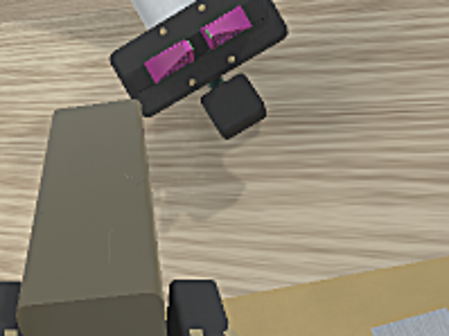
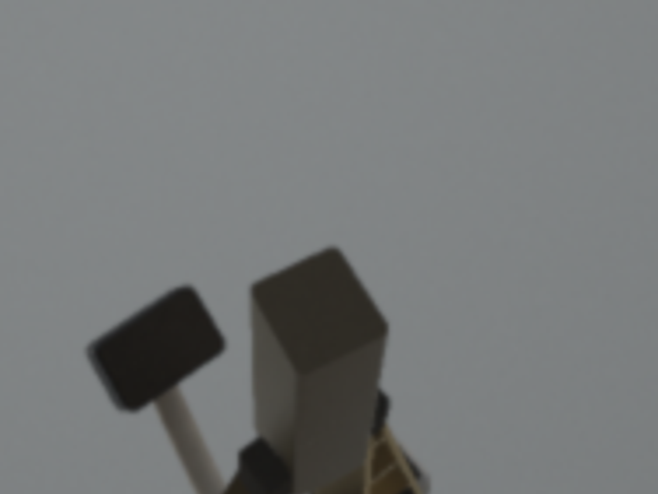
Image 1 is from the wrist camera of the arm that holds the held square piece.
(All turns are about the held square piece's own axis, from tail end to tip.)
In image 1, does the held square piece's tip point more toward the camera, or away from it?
away
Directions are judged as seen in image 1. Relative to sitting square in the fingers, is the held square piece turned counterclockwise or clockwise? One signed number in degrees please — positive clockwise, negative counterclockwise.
-10
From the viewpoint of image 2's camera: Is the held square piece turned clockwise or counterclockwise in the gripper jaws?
clockwise
